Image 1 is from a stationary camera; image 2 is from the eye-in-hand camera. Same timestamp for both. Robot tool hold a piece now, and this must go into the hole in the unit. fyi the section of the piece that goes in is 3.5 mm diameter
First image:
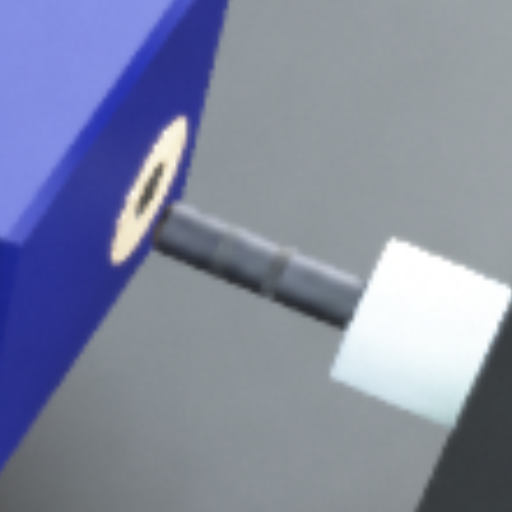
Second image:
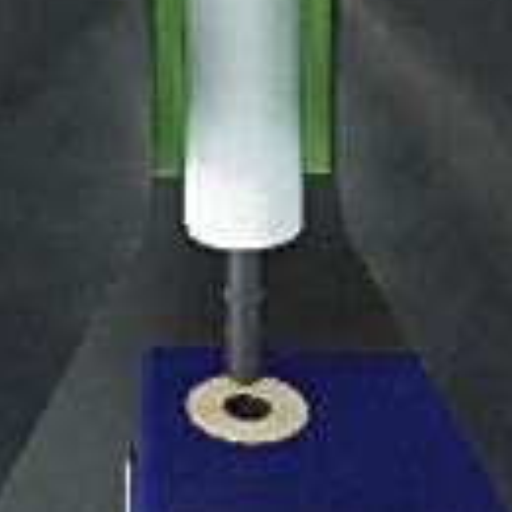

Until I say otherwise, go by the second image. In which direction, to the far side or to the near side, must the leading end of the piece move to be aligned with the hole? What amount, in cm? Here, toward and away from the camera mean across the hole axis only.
0.26 cm to the near side

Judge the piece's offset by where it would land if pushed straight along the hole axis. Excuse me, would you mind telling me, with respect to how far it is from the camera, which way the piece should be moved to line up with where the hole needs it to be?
Nearer the camera

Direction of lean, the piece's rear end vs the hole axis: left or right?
left

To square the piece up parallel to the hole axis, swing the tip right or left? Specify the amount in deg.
4° left

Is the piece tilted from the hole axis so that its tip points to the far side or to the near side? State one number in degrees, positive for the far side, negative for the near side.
-3

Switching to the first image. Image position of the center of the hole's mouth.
(149, 190)

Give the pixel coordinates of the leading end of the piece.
(159, 223)

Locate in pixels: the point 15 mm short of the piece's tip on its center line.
(376, 315)

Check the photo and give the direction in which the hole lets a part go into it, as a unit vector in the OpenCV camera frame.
[-0.84, -0.44, 0.30]

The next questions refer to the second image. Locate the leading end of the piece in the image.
(246, 379)

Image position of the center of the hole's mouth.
(247, 407)

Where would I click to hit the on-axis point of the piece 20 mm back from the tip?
(244, 156)

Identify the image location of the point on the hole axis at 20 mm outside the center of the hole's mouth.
(264, 187)

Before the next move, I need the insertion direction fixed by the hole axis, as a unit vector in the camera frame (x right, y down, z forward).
[-0.06, 0.97, 0.24]

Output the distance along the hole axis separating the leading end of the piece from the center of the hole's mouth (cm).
0.11

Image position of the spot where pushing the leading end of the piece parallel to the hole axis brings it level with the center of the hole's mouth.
(245, 390)

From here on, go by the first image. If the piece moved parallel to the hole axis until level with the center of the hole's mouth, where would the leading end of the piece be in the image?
(143, 216)

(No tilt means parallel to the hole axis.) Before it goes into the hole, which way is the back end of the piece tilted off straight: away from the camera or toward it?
The back end is tilted 5° away from the camera.

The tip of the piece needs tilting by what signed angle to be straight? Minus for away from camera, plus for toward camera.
-5°

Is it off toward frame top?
No

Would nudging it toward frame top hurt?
No
